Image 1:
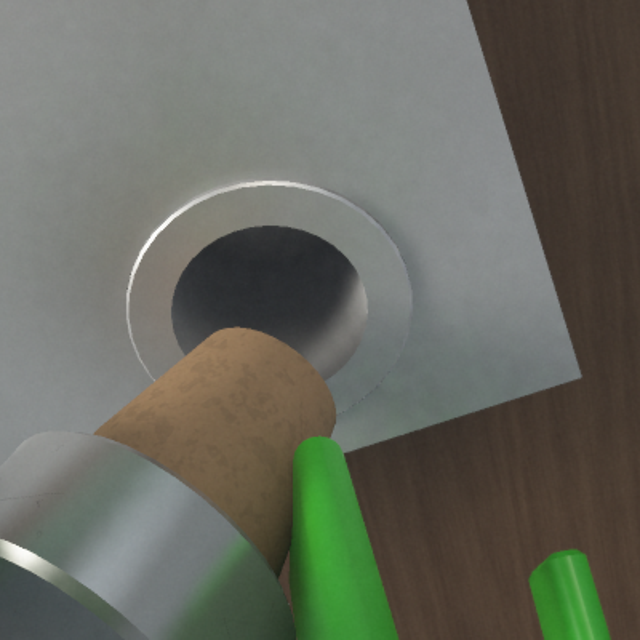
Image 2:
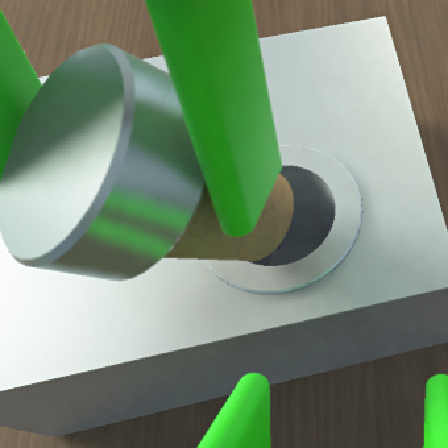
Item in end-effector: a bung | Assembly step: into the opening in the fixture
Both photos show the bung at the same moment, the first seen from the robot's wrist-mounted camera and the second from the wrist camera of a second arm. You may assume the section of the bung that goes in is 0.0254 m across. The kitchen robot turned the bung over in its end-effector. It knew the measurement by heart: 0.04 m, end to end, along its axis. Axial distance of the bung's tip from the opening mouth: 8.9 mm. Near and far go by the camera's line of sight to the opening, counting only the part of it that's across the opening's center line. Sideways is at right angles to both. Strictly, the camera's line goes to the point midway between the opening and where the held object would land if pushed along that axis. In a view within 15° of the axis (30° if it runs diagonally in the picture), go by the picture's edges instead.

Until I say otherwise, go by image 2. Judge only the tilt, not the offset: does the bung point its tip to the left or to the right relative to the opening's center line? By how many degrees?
32 degrees right
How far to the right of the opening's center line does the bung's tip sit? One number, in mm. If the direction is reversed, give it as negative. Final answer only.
-3.7
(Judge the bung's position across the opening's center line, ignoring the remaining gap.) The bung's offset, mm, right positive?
-3.7 mm
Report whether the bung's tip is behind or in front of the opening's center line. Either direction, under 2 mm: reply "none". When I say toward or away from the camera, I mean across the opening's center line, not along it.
In front
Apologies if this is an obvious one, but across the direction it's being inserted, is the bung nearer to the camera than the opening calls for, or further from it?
nearer
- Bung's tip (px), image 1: [266, 388]
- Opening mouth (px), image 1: [269, 314]
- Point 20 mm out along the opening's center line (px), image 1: [274, 407]
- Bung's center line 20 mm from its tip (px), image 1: [178, 512]
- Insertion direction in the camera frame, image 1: [-0.01, -0.37, 0.93]
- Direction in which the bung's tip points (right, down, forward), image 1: [0.49, -0.51, 0.70]
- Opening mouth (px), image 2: [278, 213]
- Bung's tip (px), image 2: [259, 215]
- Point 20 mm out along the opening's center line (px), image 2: [254, 165]
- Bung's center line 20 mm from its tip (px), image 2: [173, 187]
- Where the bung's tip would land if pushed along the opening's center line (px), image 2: [270, 234]
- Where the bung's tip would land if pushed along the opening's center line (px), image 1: [265, 348]
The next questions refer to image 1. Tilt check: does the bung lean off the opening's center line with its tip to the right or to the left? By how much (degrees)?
31 degrees right
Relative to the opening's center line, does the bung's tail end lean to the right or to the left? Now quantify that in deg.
31 degrees left
